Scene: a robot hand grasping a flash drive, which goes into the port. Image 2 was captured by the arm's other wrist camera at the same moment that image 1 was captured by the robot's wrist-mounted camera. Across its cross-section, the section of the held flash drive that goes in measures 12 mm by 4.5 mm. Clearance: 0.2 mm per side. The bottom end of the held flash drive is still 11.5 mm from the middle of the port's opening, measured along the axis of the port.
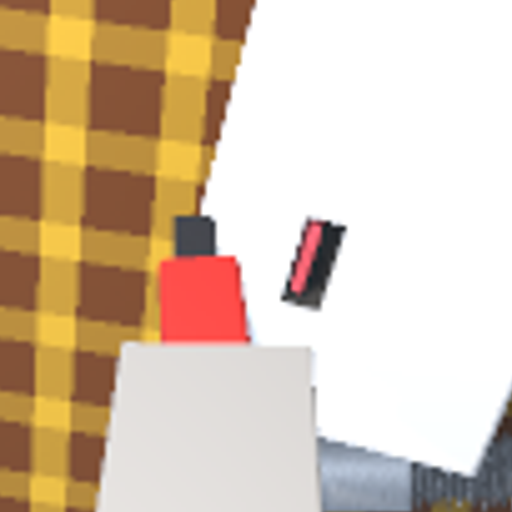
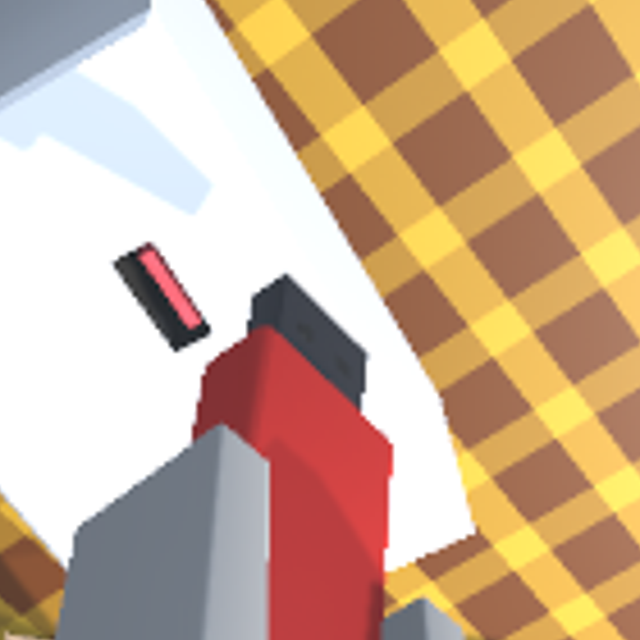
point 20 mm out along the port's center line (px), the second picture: [168, 410]
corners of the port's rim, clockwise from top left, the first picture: [306, 215], [347, 226], [319, 311], [280, 301]
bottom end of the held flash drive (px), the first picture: [193, 261]
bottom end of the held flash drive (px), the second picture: [310, 323]
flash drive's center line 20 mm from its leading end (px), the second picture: [293, 463]
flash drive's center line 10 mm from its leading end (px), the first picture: [198, 315]
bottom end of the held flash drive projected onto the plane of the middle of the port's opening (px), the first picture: [206, 208]
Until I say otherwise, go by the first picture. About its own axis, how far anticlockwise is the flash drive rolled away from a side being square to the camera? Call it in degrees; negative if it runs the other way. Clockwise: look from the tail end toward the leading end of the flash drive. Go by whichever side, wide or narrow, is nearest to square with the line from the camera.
-4
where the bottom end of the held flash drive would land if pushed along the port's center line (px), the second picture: [300, 262]
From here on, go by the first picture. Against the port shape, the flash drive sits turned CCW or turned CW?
CCW
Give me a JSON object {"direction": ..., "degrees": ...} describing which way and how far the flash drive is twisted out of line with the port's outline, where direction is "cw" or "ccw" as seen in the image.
{"direction": "ccw", "degrees": 13}
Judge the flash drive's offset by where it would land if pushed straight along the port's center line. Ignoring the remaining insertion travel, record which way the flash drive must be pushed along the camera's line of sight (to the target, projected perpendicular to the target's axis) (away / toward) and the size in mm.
Away, 5 mm
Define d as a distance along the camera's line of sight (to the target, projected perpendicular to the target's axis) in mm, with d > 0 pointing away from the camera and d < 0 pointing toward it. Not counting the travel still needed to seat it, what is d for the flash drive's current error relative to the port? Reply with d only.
-5
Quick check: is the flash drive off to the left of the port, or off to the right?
It's off to the left.
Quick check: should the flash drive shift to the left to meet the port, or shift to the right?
It should shift to the right.
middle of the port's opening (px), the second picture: [163, 298]
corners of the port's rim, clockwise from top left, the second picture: [109, 262], [151, 239], [215, 332], [174, 354]
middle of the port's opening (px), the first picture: [313, 264]
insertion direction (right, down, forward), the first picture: [0.12, -0.52, 0.84]
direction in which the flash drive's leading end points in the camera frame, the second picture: [0.09, -0.73, 0.67]
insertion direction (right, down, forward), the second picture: [-0.07, -0.67, 0.74]
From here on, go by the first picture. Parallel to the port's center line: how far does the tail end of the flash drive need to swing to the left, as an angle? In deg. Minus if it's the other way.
11
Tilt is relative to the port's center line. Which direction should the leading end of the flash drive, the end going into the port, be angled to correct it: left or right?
right
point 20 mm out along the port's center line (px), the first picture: [301, 365]
